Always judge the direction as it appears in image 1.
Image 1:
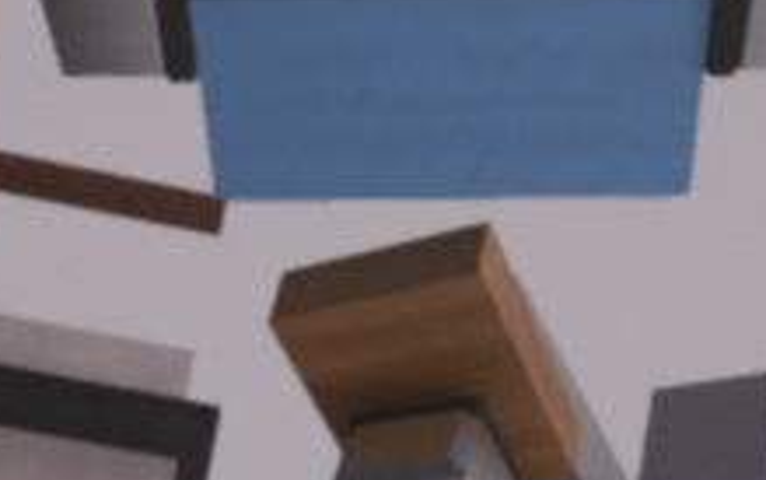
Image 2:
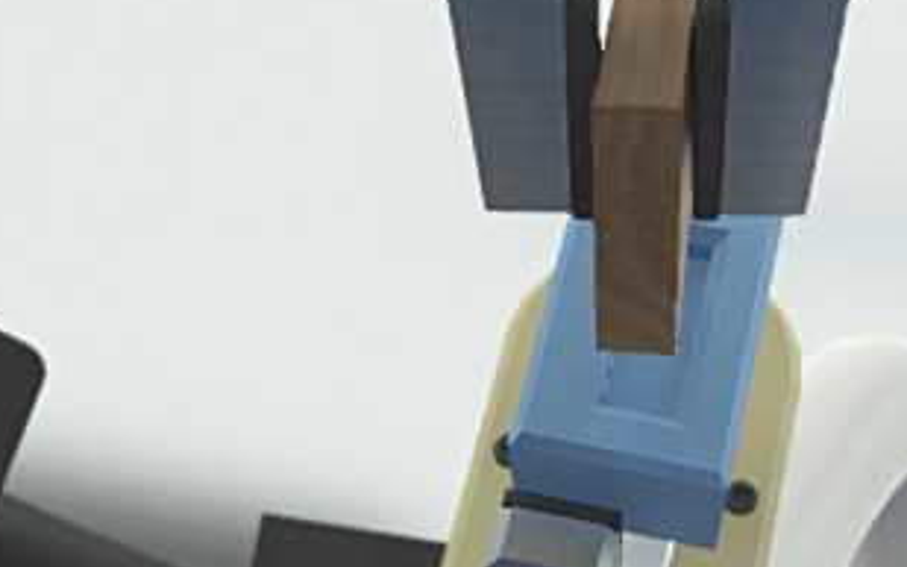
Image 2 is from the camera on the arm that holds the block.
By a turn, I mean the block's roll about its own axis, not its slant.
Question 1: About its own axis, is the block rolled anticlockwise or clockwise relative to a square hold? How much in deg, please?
Anticlockwise, 4°

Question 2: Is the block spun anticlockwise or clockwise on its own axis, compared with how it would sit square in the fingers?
Anticlockwise

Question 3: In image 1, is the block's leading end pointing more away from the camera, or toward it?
Toward
